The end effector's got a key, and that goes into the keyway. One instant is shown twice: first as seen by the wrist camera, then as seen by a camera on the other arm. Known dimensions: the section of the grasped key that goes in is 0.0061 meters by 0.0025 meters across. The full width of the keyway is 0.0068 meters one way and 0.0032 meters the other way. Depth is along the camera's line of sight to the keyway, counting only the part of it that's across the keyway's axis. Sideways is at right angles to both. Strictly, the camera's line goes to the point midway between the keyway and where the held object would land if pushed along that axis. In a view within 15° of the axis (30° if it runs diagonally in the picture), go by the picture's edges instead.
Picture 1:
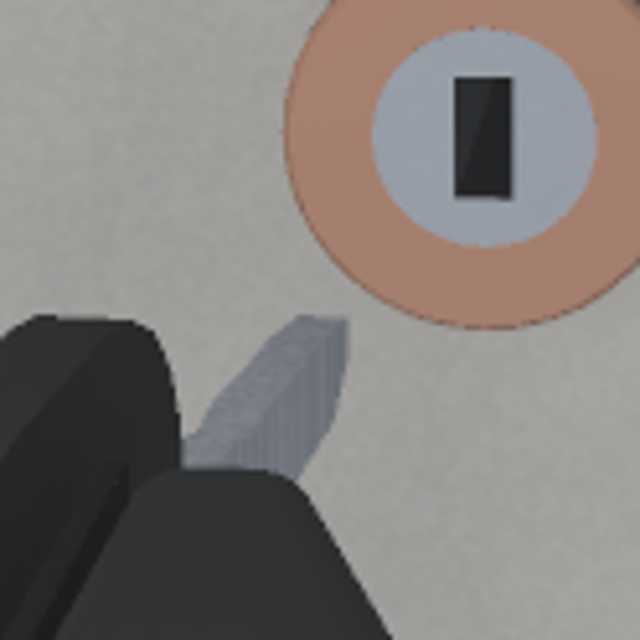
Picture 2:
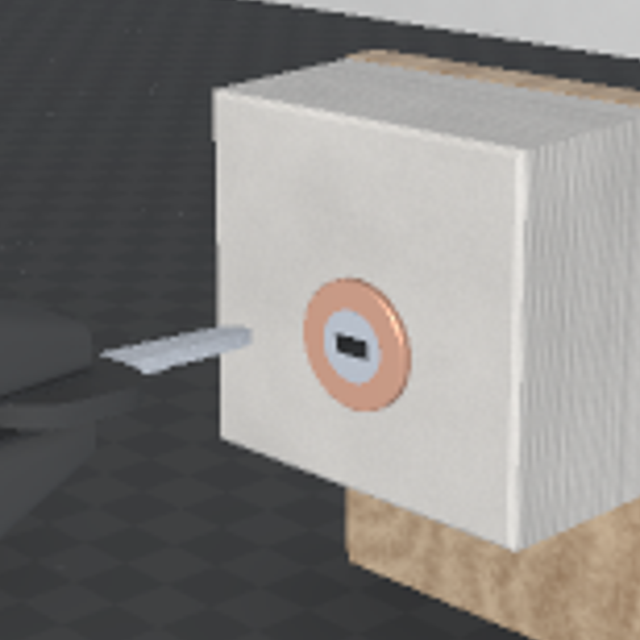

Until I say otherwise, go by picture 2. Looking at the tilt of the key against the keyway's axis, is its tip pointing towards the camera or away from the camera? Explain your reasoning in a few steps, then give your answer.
If it were straight, the key would be seen about 49° from end-on
It's seen about 46° from end-on
Its back end leans 49 - 46 = 3° towards the camera, so its tip points away from the camera
=> away
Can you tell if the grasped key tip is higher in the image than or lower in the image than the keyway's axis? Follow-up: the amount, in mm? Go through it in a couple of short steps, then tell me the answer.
Tip at (247, 335), keyway at (351, 346)
Gap along the axis ≈ 19.1 mm
Pushed straight in, it lands at (334, 307)
Its miss has a component of 42.9 px up in the image
Scale that way ≈ 6.3 px/mm
Offset = 42.9 / 6.3 = 6.8 mm
=> 6.8 mm higher
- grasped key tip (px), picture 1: (323, 335)
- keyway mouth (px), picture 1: (484, 138)
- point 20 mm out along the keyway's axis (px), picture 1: (442, 268)
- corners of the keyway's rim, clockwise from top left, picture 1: (454, 76), (514, 77), (513, 199), (454, 198)
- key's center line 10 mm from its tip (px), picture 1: (269, 412)
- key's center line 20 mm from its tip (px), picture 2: (152, 357)
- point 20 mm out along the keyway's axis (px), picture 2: (260, 377)
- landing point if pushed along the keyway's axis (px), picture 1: (377, 203)
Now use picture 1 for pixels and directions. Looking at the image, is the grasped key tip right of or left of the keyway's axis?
left
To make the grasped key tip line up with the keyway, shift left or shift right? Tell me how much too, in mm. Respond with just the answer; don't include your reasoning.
4.2 mm right
